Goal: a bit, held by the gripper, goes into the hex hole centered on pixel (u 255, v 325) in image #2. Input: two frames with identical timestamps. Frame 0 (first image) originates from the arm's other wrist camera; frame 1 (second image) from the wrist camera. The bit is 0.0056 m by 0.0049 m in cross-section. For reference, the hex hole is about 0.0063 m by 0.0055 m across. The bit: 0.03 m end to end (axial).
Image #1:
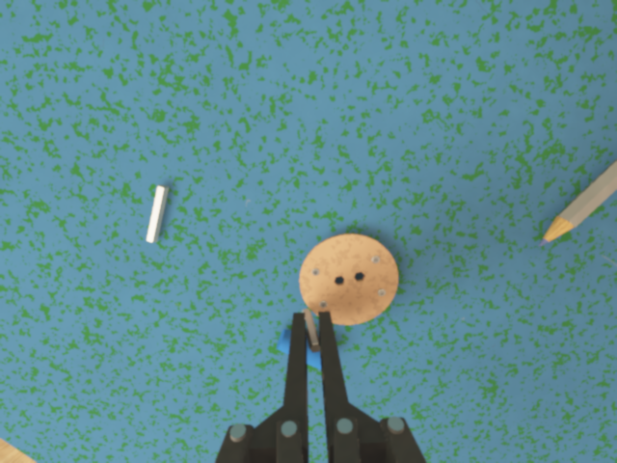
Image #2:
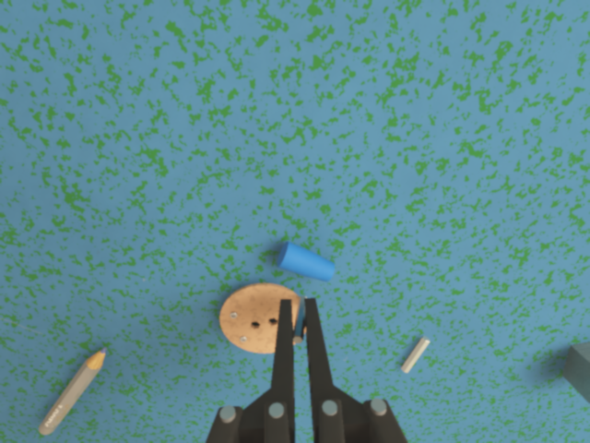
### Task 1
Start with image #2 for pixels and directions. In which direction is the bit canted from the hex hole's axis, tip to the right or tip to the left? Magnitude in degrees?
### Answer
right, 9°

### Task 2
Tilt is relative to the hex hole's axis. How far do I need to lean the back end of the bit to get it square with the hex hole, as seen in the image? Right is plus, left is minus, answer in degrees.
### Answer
9°

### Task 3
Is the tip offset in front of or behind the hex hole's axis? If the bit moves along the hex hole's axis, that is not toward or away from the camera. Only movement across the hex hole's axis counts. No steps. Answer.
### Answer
in front

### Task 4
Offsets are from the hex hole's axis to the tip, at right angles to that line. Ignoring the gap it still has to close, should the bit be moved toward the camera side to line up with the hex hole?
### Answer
No

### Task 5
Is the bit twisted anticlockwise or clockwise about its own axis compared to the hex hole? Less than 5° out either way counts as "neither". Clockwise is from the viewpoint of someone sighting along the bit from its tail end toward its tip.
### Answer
clockwise

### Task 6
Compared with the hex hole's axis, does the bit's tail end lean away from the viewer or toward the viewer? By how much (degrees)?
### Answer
0°
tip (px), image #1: x=305, y=312
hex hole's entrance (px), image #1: x=359, y=276
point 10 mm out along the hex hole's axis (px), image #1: x=362, y=285
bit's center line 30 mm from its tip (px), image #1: x=315, y=347
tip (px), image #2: x=303, y=299
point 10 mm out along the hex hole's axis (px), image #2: x=253, y=338
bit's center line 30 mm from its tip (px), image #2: x=297, y=339
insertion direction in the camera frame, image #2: [-0.03, -0.42, 0.91]
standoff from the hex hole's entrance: 1.6 mm
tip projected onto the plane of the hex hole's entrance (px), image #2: x=303, y=297
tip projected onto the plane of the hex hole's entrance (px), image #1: x=305, y=310
